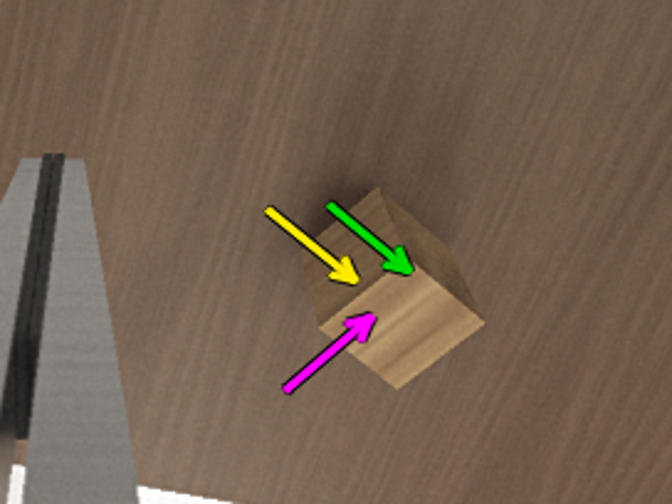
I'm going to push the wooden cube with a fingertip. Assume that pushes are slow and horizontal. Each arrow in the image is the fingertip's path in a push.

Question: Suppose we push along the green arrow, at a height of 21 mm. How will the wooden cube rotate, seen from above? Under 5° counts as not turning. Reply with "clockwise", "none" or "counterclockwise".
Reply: clockwise
